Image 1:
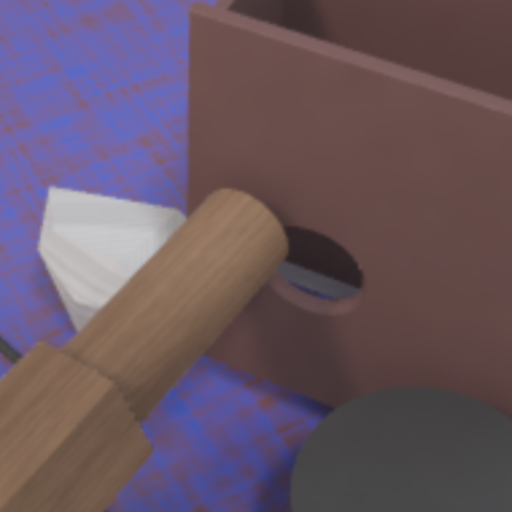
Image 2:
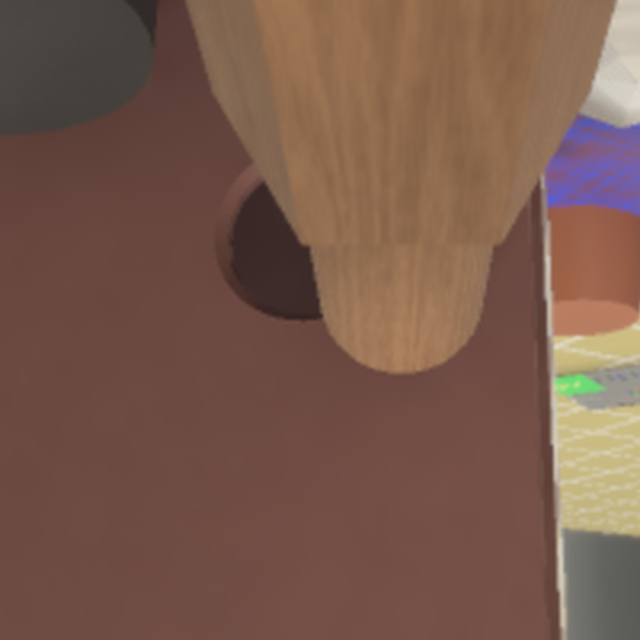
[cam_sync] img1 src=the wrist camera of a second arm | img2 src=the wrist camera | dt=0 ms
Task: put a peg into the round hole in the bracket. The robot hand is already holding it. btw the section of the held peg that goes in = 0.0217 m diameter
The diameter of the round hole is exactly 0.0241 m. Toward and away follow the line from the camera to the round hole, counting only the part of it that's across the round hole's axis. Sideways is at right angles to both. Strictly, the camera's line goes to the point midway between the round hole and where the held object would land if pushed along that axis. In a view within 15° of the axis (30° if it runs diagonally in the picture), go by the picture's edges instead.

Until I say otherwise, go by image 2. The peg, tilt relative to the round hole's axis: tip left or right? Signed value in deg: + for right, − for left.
-8
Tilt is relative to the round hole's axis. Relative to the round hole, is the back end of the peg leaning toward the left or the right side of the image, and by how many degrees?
Toward the right side, 8 degrees
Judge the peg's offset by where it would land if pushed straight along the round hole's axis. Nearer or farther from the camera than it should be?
nearer
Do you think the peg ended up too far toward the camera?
Yes
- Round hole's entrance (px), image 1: (310, 271)
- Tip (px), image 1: (246, 228)
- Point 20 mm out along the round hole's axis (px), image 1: (274, 334)
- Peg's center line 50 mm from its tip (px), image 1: (106, 380)
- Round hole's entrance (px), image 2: (307, 228)
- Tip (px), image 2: (401, 293)
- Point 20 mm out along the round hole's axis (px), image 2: (272, 172)
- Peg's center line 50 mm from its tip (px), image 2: (401, 128)
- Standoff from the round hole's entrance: 5 mm
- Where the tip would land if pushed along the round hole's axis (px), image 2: (407, 305)
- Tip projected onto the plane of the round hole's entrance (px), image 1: (255, 214)
